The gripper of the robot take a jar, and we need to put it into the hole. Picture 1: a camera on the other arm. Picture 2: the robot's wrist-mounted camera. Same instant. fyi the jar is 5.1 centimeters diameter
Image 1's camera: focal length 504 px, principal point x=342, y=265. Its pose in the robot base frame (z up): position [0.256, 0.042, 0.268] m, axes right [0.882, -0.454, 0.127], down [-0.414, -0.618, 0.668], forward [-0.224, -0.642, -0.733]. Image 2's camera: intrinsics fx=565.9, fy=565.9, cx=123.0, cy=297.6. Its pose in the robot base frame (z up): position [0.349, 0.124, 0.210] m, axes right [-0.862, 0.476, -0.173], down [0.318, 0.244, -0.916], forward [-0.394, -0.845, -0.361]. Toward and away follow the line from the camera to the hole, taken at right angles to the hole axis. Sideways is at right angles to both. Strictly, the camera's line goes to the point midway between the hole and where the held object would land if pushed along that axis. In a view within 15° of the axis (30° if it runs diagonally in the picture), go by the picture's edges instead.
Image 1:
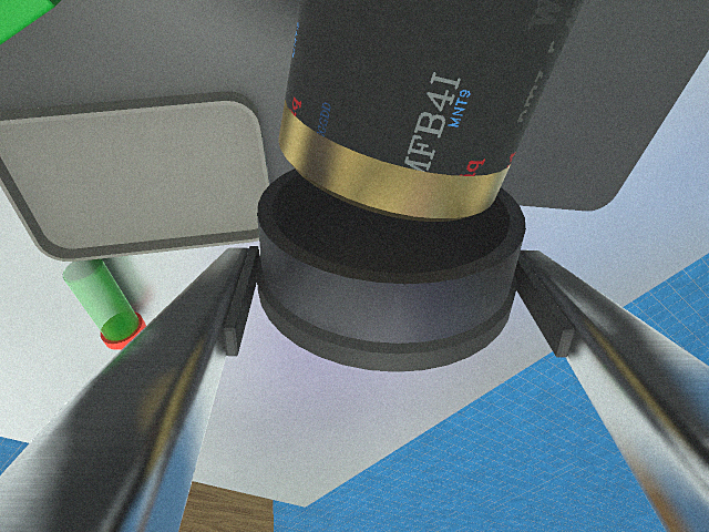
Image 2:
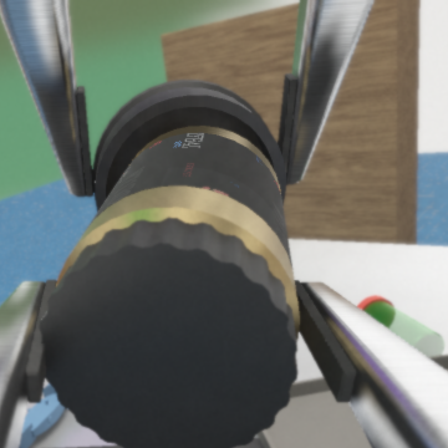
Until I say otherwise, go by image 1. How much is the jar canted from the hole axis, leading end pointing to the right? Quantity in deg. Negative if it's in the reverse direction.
-11.8
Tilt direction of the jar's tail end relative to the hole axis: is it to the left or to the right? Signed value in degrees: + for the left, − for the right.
-11.8
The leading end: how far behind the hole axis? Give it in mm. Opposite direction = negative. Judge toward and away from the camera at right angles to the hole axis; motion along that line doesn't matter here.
0
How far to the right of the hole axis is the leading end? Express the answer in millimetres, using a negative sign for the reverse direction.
-2
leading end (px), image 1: x=386, y=167
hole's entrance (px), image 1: x=389, y=204
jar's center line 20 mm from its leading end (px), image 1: x=412, y=80
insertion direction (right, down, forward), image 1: [-0.02, 0.82, 0.57]
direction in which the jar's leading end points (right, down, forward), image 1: [-0.22, 0.80, 0.56]
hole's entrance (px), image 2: x=190, y=195
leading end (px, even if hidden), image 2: x=198, y=206
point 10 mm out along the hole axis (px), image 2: x=194, y=205
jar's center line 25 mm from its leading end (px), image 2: x=191, y=236
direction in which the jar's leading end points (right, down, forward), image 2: [0.19, -0.47, 0.86]
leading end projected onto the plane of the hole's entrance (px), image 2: x=194, y=196
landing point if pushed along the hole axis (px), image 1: x=383, y=203
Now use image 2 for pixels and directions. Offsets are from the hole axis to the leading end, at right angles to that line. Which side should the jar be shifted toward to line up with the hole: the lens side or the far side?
the lens side
